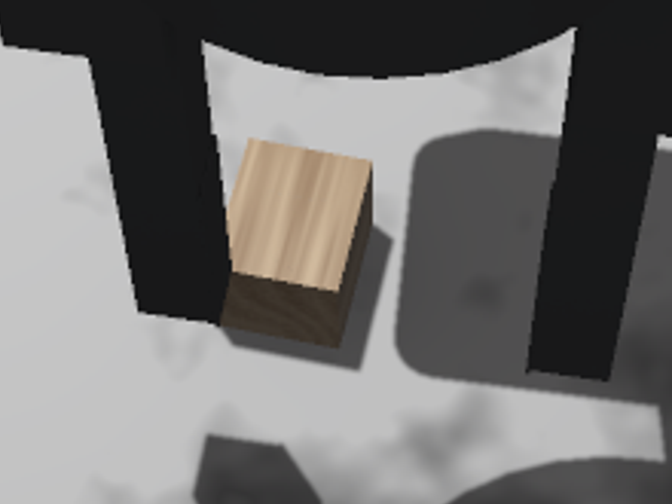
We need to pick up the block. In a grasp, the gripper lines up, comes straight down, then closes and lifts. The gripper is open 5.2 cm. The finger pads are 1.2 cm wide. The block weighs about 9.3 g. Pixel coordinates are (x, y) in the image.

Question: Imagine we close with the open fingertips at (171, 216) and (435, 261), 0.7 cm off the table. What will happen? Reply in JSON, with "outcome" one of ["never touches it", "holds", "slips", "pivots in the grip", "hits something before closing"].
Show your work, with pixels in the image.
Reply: Way in: clear.
The fingers overlap it by 1.5 cm from their tips.
Width at the pads: 2.3 cm
Once gripped, the pads press on it head-on.
Weight: about 9.3 g
Center of mass: (294, 243), 0.3 cm horizontally from the middle of where it's gripped
The pads can hold that.
Answer: {"outcome": "holds"}
